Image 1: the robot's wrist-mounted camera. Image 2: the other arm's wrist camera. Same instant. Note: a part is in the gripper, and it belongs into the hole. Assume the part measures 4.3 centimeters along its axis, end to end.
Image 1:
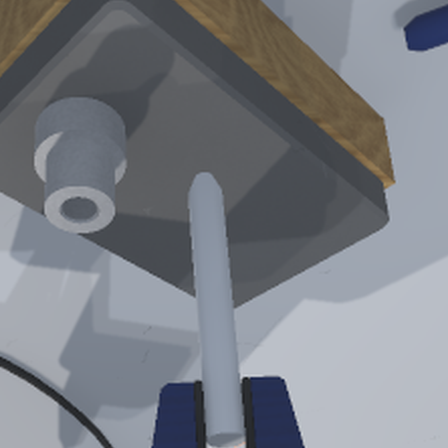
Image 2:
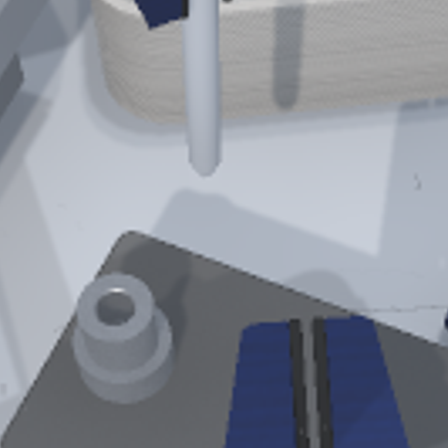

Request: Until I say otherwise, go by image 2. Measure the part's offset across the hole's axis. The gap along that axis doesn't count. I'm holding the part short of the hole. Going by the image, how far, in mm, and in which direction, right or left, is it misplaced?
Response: 17 mm, right

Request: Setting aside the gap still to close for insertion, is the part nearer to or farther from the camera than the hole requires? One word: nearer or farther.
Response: farther

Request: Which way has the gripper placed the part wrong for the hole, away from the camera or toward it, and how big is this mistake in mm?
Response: Away from the camera, 18 mm.

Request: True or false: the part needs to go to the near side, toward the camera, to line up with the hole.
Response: True
